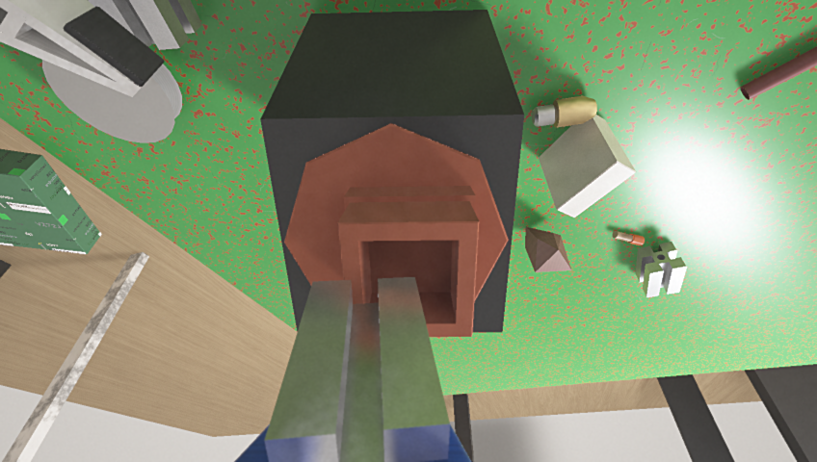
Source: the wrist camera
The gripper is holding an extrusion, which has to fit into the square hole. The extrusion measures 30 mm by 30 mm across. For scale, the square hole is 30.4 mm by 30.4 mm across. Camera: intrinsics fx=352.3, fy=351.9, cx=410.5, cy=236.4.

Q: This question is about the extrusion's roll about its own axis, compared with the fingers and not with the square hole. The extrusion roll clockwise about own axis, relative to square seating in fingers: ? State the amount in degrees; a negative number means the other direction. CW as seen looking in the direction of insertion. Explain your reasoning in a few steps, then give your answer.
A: Across its tip, its midline runs from (317, 324) to (414, 318)
Square in the fingers, that would run from (317, 325) to (414, 317)
So it's rolled about 1° clockwise
Answer: +1

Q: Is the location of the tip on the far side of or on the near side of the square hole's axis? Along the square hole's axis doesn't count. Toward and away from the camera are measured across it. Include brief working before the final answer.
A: Tip at (366, 321), square hole at (409, 284)
Gap along the axis ≈ 6.1 mm
Pushed straight in, it lands at (369, 310)
Its miss has a component of 30.6 px to the far side
Scale that way ≈ 2.65 px/mm
Offset = 30.6 / 2.65 = 11.5 mm
Answer: Far side

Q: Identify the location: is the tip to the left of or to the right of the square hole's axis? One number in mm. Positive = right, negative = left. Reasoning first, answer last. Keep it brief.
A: Tip at (366, 321), square hole at (409, 284)
Gap along the axis ≈ 6.1 mm
Pushed straight in, it lands at (369, 310)
Its miss has a component of 36.6 px left
Scale that way ≈ 3.1 px/mm
Offset = 36.6 / 3.1 = 11.8 mm
Answer: -11.8

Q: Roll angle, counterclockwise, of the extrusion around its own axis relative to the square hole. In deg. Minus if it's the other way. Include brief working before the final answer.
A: Across its tip, its midline runs from (317, 324) to (414, 318)
Matched to the square hole, that would run from (317, 325) to (414, 317)
So it's rolled about 1° clockwise
Answer: -1

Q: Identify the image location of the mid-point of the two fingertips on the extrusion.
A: (370, 372)

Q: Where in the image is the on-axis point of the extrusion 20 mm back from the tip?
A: (365, 367)

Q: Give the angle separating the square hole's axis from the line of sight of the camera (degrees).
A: 30

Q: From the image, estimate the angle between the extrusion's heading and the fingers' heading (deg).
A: 7

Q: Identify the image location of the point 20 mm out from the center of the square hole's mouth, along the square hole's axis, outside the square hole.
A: (407, 322)

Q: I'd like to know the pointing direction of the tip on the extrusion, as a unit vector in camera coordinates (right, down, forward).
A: [-0.11, -0.38, 0.92]

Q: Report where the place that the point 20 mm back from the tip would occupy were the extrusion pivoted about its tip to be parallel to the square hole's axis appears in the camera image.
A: (356, 367)

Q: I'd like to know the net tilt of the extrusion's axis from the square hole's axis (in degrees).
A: 7
